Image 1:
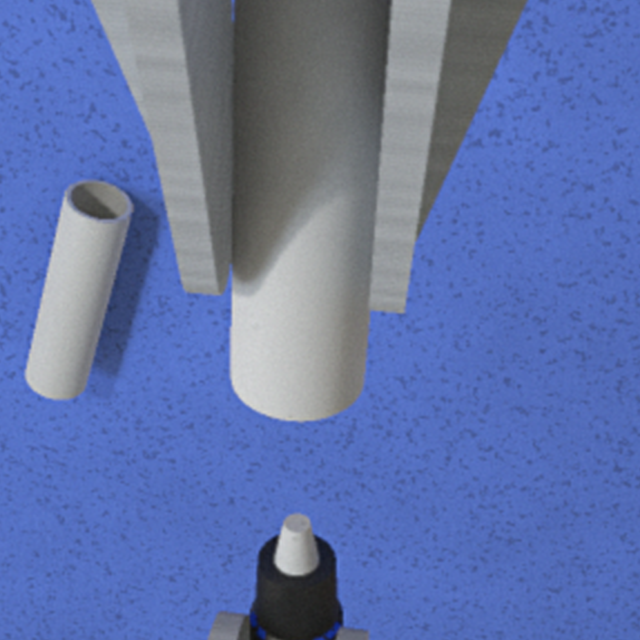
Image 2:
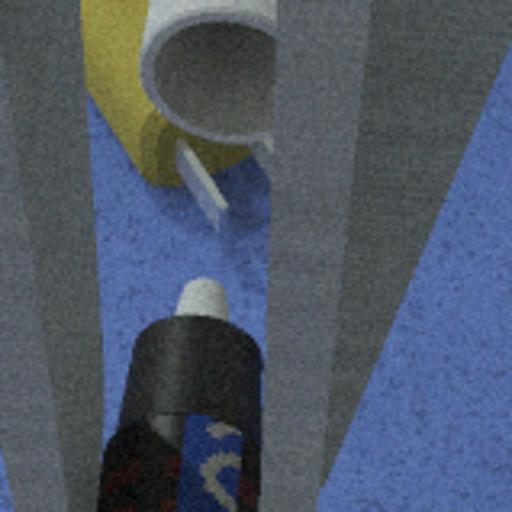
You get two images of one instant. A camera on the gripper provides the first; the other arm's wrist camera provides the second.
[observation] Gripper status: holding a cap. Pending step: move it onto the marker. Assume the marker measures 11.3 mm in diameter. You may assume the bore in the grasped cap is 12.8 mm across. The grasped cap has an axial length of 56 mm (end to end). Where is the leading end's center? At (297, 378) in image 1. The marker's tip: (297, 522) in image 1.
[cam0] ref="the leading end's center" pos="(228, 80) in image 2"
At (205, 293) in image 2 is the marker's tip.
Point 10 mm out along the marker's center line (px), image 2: (215, 196)
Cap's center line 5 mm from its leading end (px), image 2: (235, 36)
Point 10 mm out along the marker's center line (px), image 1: (297, 463)
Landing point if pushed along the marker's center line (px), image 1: (296, 522)
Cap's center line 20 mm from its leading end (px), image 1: (304, 232)
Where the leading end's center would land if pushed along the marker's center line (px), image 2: (204, 293)
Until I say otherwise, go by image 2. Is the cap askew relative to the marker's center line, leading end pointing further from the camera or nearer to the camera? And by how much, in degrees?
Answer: 2 degrees further
